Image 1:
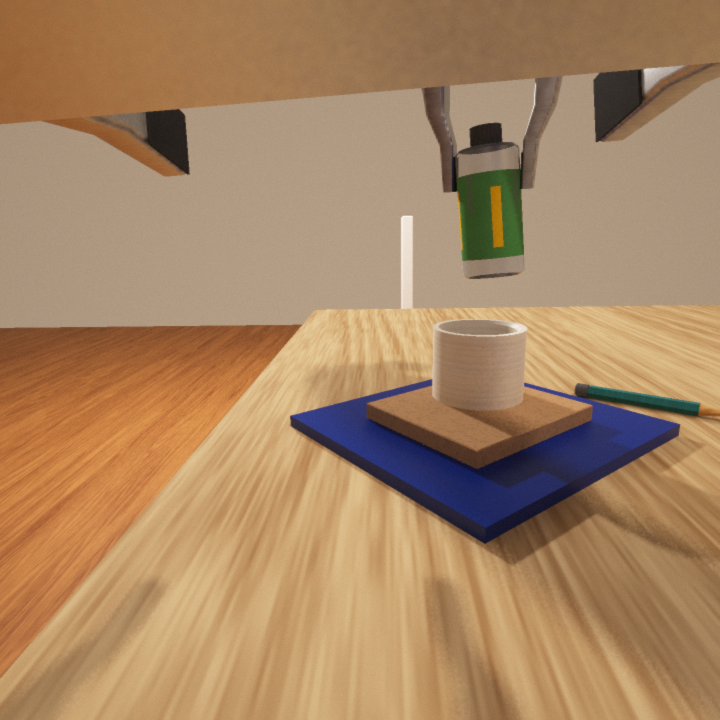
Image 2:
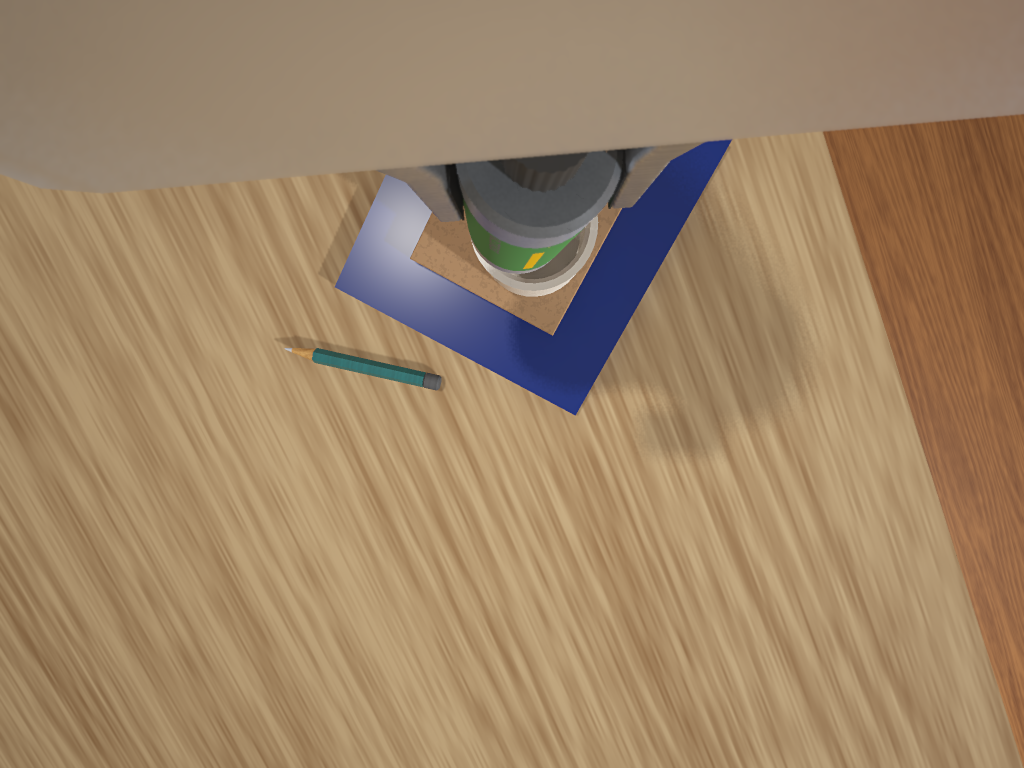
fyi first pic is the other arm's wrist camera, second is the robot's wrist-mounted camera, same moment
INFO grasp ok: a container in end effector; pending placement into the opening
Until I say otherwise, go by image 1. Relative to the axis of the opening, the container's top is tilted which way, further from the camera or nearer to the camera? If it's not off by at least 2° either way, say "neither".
neither
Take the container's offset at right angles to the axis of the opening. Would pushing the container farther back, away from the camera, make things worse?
Yes
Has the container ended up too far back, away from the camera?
Yes
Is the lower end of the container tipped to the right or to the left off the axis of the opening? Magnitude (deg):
6° right
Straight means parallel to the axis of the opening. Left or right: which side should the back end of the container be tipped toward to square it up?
Right
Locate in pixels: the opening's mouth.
[479, 326]
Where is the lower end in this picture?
[493, 275]
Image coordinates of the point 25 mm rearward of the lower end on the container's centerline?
[491, 234]
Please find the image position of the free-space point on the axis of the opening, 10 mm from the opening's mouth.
[479, 311]
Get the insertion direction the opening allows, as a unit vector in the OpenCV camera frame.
[0.02, 0.97, 0.24]
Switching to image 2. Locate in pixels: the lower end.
[517, 224]
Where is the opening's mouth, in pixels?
[533, 225]
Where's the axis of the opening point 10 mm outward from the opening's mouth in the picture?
[533, 220]
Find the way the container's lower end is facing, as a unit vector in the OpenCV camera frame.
[-0.06, -0.14, 0.99]
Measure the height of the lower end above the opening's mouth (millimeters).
31.6
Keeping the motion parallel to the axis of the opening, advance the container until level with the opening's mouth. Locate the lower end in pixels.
[519, 240]
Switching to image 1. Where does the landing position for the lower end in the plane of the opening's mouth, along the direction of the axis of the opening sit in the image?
[491, 325]
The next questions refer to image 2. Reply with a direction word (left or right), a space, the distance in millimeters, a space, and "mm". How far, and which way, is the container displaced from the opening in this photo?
left 6.3 mm
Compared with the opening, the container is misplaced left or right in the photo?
Left
